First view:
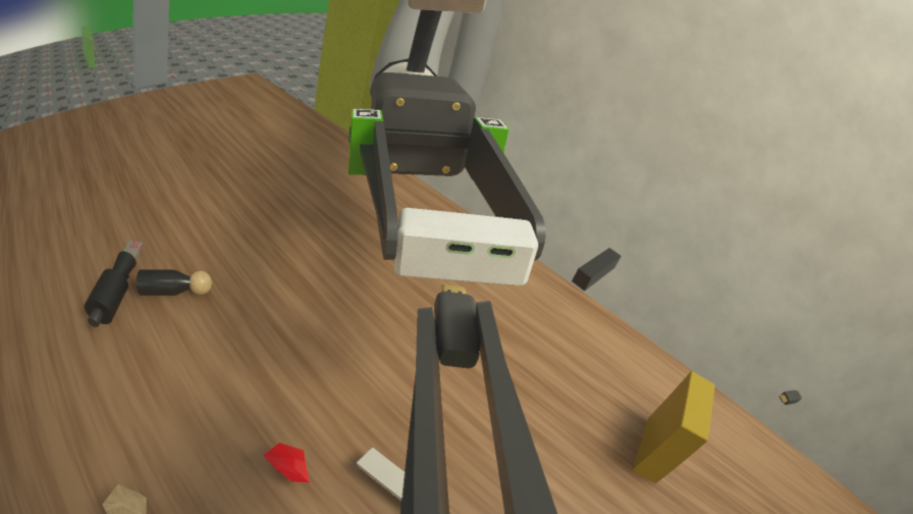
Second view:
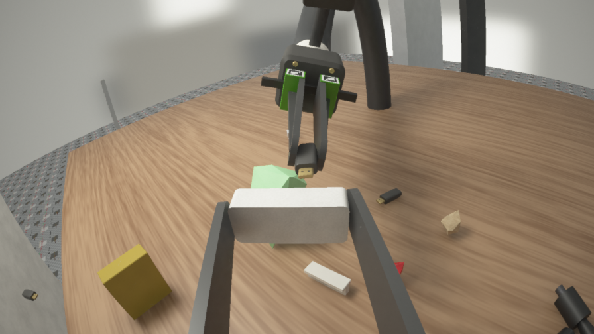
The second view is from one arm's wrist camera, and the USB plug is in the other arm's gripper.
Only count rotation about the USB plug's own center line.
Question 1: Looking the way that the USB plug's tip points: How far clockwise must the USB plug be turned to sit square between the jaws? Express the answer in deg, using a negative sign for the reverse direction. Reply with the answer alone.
-18.3
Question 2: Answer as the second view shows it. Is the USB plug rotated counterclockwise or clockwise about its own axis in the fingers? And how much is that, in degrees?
Counterclockwise, 18.3 degrees
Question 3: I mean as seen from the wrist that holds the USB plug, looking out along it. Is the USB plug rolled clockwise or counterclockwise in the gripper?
Clockwise
